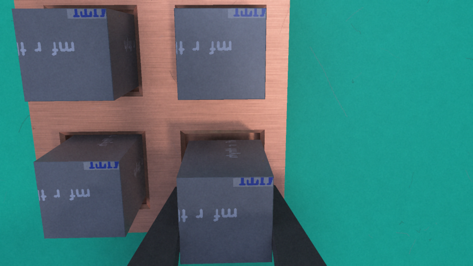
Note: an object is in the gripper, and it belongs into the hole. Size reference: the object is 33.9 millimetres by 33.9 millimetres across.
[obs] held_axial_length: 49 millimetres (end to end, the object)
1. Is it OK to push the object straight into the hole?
Yes. It's lined up and straight, so guide it straight in.
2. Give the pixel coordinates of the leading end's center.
(225, 173)
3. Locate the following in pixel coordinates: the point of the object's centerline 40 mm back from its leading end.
(225, 211)
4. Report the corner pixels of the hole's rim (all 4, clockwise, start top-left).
(184, 134), (260, 133), (259, 203), (187, 204)
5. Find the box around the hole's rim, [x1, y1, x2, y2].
[184, 133, 260, 204]
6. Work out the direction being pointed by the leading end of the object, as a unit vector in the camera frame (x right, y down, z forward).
[-0.03, -0.24, 0.97]
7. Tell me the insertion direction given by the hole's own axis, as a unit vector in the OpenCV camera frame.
[-0.03, -0.24, 0.97]
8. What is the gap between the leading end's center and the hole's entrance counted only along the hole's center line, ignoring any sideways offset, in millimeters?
7 mm
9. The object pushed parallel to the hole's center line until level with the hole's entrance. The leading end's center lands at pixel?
(225, 168)
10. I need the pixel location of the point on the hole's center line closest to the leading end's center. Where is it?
(223, 175)
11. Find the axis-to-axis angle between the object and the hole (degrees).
0°
